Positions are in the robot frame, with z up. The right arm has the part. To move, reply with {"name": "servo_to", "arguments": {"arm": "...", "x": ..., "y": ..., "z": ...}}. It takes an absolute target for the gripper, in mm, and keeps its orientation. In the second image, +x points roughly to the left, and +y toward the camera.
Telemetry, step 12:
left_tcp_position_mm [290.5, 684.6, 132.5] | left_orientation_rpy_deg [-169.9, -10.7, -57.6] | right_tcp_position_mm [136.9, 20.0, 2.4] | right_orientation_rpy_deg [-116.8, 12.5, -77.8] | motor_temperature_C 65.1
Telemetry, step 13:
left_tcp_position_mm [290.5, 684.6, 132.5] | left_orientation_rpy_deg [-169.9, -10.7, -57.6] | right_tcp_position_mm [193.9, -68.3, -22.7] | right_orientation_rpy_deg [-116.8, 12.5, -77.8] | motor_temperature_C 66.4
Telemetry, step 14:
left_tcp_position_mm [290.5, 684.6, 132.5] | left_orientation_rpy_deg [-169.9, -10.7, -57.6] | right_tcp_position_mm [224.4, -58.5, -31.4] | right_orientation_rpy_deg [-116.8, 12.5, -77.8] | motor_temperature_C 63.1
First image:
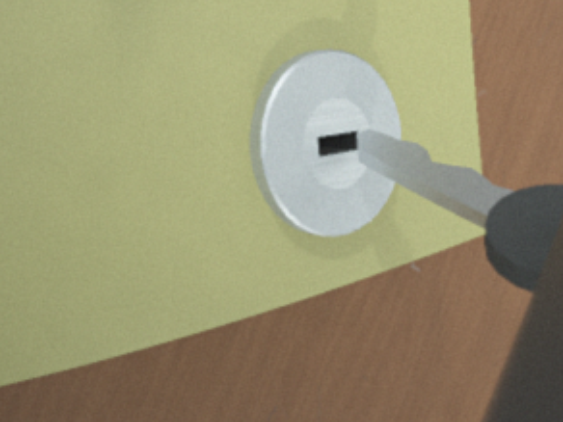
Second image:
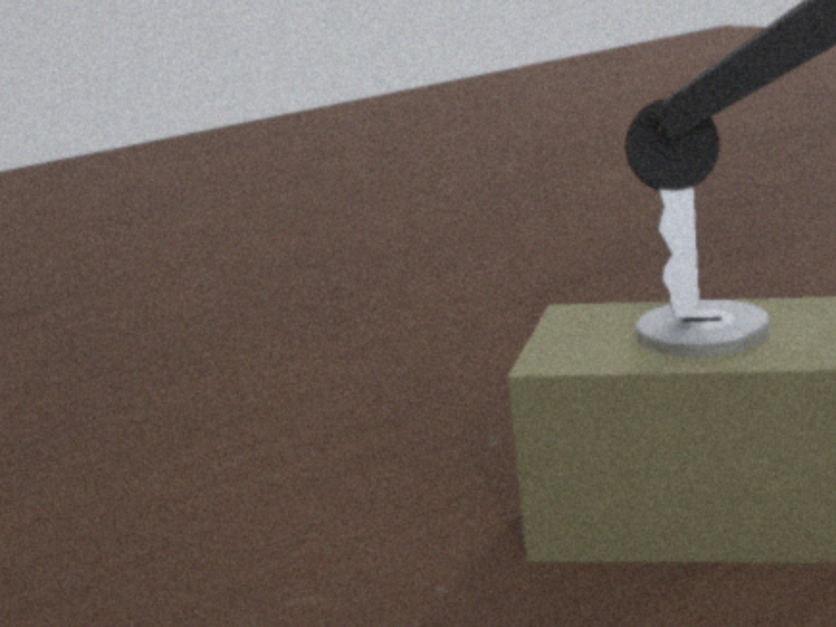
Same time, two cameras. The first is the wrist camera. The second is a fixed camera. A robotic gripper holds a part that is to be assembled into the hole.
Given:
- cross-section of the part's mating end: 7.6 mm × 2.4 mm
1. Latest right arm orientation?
[-116.8, 12.5, -77.8]
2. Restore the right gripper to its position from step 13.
{"name": "servo_to", "arguments": {"arm": "right", "x": 193.9, "y": -68.3, "z": -22.7}}
